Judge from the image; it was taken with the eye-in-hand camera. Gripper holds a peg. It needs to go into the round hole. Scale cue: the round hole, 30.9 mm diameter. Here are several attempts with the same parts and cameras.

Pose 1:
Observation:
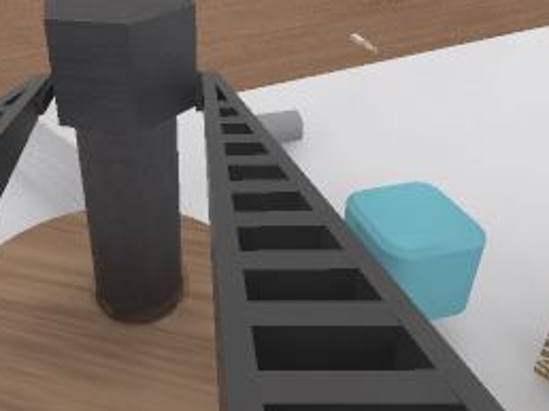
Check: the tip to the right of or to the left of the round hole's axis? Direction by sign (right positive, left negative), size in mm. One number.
0
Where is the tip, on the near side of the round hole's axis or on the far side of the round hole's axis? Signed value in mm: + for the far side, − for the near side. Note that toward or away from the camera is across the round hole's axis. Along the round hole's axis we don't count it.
0
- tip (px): (139, 275)
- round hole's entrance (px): (140, 283)

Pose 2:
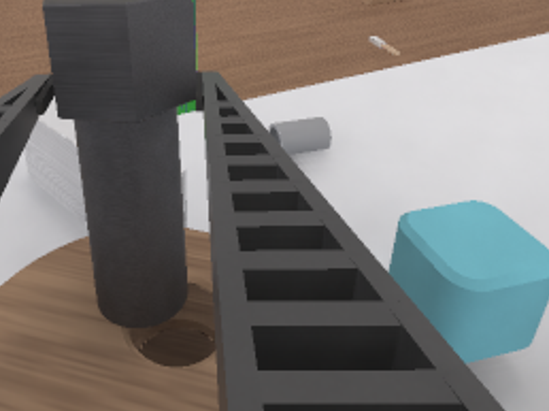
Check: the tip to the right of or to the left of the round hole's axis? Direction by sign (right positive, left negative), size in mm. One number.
-10
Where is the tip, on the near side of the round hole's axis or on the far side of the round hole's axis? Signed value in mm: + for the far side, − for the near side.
9
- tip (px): (142, 292)
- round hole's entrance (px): (177, 317)

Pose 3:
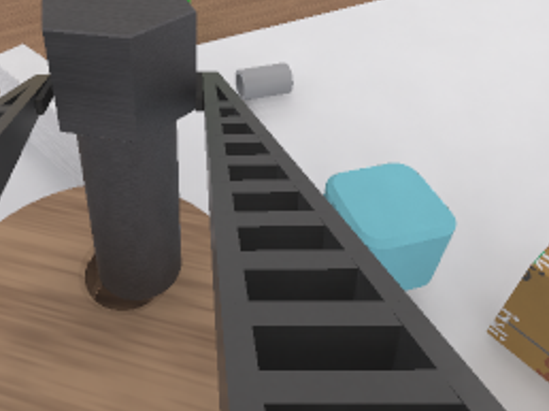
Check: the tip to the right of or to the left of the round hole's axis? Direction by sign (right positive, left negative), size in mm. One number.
5
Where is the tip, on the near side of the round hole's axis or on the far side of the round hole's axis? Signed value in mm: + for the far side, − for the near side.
-4
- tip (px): (139, 263)
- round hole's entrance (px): (126, 268)

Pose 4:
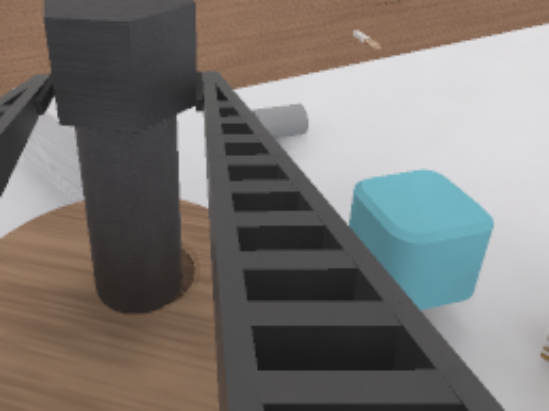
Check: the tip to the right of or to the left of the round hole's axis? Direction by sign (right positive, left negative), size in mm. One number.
-4
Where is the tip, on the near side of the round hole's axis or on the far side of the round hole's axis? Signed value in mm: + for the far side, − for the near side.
-4
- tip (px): (139, 277)
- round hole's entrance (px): (150, 268)

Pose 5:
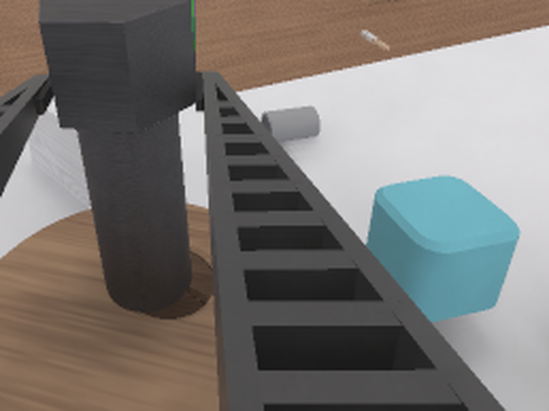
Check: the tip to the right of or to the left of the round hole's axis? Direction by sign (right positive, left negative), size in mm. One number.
-7
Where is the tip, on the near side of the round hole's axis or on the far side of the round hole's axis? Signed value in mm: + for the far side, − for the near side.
1
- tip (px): (149, 275)
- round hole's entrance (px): (170, 278)

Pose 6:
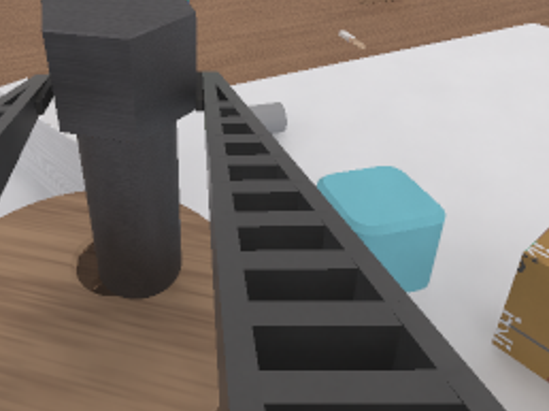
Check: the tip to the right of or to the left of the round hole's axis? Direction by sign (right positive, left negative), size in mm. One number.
8
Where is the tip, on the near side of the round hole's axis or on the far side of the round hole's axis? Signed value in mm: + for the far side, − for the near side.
-6
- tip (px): (140, 262)
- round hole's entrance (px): (118, 259)
